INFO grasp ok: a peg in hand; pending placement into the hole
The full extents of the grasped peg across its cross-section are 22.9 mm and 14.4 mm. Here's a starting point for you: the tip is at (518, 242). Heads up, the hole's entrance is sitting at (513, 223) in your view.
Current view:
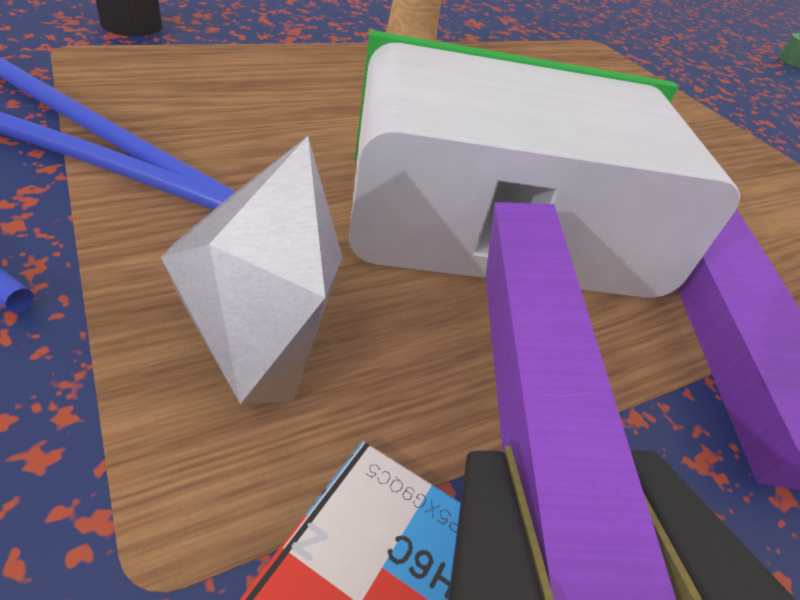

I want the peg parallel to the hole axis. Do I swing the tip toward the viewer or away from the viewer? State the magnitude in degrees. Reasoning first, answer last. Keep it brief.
Tip at (518, 242)
50 mm back along its center line: (546, 391)
If it were straight, that would be at (558, 404)
The difference has a component of 13.6 px toward the viewer
At about 3.02 px/mm, that's 13.6 / 3.02 = 4.5 mm
Its tail end leans asin(4.5 / 50) = 5° that way, so its tip points away from the viewer
Answer: toward, 5°
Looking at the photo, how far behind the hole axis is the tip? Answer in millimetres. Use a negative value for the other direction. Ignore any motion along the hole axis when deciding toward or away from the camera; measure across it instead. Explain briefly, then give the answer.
Tip at (518, 242), hole at (513, 223)
Gap along the axis ≈ 7.9 mm
Pushed straight in, it lands at (513, 223)
Its miss has a component of 0.2 px toward the viewer
Scale that way ≈ 2.95 px/mm
Offset = 0.2 / 2.95 = 0.1 mm
Answer: -0.1
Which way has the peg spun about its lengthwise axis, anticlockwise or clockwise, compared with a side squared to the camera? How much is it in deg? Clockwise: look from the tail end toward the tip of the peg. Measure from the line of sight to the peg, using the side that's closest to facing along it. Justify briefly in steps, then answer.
Across its tip, its midline runs from (489, 241) to (546, 243)
Square to the camera, that would run from (490, 247) to (546, 236)
So it's rolled about 17° clockwise
Answer: clockwise, 17°
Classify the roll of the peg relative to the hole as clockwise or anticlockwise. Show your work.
Across its tip, its midline runs from (489, 241) to (546, 243)
Matched to the hole, that would run from (490, 237) to (545, 246)
So it's rolled about 9° anticlockwise
Answer: anticlockwise
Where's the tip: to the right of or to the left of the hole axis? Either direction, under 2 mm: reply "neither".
neither
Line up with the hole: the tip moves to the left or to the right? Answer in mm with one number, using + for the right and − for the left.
0.0
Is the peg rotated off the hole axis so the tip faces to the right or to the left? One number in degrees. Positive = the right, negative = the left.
2
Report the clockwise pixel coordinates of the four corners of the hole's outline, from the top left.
(499, 182), (556, 190), (526, 260), (475, 253)
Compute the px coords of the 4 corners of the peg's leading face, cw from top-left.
(494, 202), (554, 204), (538, 278), (485, 276)
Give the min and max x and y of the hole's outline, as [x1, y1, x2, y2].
[475, 182, 556, 260]
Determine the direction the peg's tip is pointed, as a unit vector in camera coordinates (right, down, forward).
[0.06, -0.64, 0.76]
